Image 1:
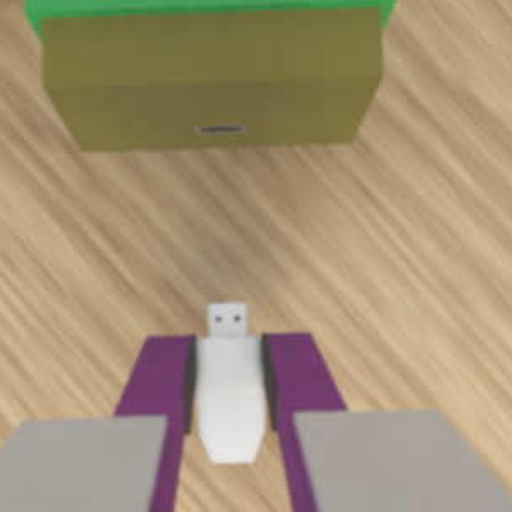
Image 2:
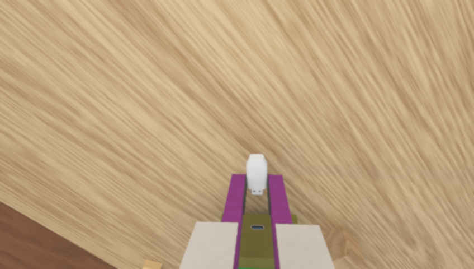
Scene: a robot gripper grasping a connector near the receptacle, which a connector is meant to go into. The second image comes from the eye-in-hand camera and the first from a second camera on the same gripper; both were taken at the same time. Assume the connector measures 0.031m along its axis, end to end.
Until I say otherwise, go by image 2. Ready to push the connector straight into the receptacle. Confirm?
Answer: Yes. It's lined up and straight, so guide it straight in.
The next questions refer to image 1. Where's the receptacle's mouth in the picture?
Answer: (220, 129)
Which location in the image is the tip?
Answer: (227, 302)
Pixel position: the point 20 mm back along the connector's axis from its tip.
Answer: (230, 404)
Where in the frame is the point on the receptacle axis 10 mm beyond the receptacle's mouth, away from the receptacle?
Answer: (222, 178)
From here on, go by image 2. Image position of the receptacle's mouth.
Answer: (257, 227)
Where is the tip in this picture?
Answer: (256, 193)
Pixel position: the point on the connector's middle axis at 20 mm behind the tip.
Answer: (256, 170)
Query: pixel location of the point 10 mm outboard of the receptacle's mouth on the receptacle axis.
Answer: (257, 218)
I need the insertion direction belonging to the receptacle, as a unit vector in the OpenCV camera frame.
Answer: [0.05, 0.84, 0.54]
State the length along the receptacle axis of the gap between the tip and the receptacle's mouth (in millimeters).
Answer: 34.8
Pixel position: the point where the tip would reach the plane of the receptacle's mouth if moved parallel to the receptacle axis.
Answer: (257, 227)
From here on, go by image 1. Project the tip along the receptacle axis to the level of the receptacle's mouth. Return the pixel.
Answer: (221, 129)
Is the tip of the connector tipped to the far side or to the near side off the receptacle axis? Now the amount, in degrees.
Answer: 0°
